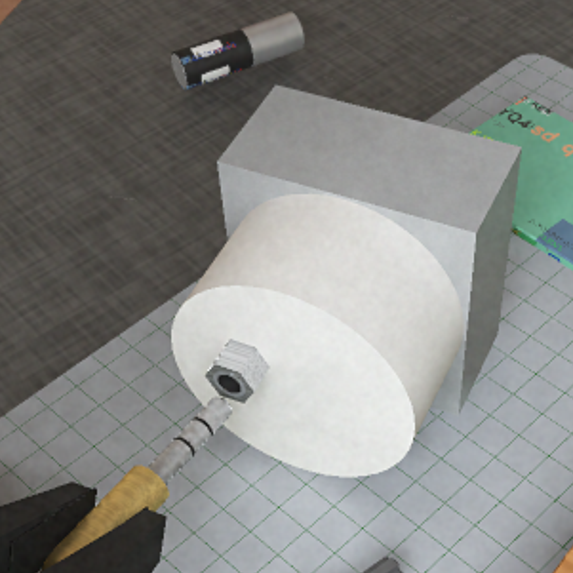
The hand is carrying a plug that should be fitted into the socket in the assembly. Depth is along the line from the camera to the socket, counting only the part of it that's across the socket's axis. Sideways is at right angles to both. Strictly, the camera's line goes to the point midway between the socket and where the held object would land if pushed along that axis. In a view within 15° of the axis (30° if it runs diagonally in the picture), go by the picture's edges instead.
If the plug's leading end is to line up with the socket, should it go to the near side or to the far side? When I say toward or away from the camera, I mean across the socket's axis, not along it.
Near side

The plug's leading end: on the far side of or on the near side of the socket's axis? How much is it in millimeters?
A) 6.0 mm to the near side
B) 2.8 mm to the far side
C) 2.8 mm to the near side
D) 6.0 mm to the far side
B

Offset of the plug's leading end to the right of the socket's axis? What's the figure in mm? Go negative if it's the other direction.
1.6

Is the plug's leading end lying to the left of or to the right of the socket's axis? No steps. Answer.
Right
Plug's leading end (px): [223, 404]
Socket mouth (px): [229, 384]
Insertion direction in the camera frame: [0.40, -0.74, 0.54]
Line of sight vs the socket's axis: 57 degrees
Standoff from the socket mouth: 4.3 mm
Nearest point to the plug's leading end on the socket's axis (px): [221, 396]
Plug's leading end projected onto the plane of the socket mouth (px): [231, 392]
